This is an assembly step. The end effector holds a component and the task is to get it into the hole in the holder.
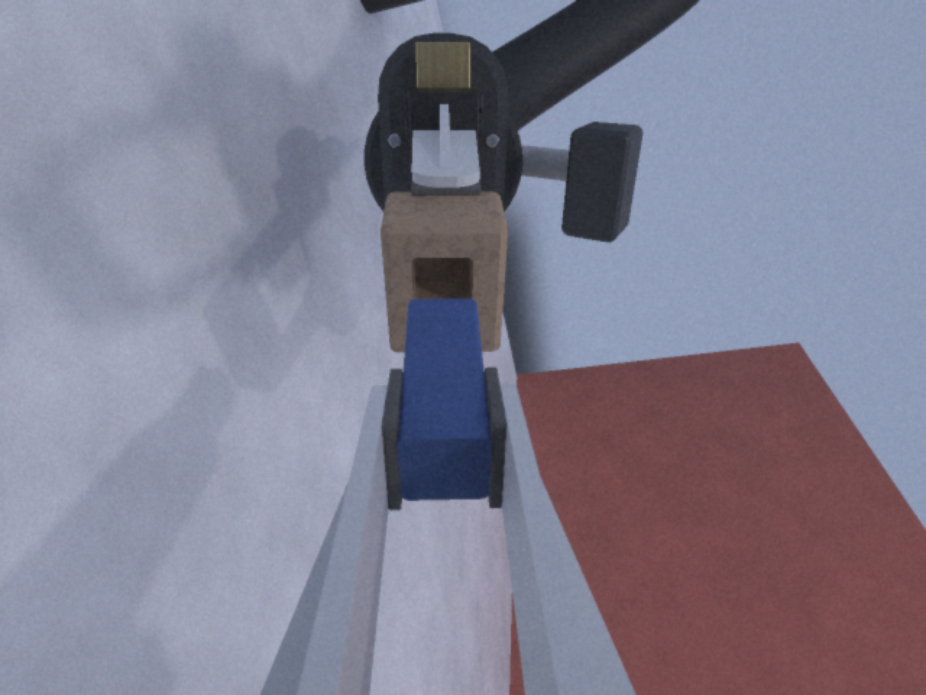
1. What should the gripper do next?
It's lined up and straight, so push it straight in.

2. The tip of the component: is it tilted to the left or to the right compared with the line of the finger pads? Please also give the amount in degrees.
left, 0.2°

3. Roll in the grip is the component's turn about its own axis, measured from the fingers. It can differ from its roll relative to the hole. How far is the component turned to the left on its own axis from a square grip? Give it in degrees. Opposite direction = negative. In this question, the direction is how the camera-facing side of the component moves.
0.0

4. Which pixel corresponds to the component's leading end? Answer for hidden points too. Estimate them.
(442, 327)

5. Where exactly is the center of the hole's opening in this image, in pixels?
(442, 285)

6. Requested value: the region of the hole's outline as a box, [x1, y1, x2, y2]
[411, 257, 473, 310]

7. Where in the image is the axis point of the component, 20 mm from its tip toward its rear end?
(443, 389)

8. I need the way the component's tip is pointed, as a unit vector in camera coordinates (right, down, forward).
[-0.04, -0.60, 0.80]

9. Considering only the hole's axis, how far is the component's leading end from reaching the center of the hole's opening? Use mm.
17.9 mm

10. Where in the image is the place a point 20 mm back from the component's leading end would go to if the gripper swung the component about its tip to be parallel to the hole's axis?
(443, 389)
